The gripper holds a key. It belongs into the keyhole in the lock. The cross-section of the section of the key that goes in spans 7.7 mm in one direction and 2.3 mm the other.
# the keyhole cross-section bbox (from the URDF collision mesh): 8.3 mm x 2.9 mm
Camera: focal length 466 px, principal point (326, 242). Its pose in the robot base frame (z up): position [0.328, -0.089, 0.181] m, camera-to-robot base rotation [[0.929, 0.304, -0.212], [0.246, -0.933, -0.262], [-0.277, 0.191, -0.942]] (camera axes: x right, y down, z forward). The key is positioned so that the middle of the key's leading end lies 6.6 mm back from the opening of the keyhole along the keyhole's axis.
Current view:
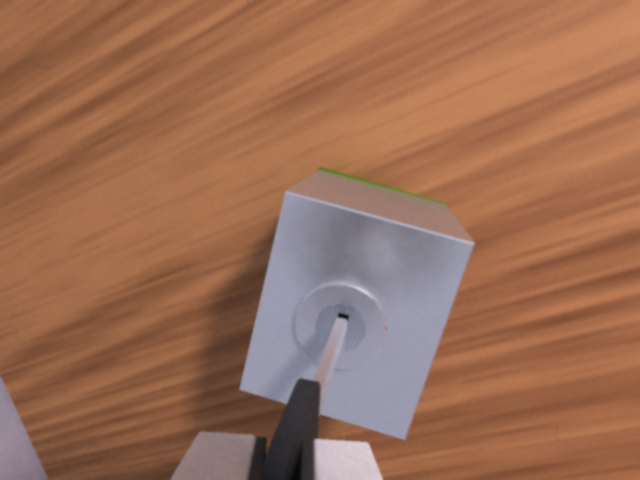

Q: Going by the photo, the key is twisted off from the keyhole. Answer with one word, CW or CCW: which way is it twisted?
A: CCW
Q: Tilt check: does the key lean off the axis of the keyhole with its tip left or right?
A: Right
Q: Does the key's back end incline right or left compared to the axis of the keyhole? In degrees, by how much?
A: Left, 4 degrees
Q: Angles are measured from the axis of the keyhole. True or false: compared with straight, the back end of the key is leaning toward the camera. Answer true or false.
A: false
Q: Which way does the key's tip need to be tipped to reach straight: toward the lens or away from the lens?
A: Away from the lens, by 11°.
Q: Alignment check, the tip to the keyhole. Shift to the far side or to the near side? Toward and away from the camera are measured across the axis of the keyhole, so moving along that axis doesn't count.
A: Far side
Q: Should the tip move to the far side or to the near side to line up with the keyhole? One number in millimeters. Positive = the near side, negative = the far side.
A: -4.0
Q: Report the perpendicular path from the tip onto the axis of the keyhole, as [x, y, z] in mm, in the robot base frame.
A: [-0.3, -4.0, 0.0]
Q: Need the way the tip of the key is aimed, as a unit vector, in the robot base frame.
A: [-0.10, 0.19, -0.98]
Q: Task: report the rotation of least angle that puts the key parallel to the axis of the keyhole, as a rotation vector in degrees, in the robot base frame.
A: [-11, 3, 2]
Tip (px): (342, 324)
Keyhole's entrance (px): (340, 327)
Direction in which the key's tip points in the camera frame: [0.22, -0.39, 0.89]
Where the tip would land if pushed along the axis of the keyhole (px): (344, 314)
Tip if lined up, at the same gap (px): (337, 338)
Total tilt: 11 degrees
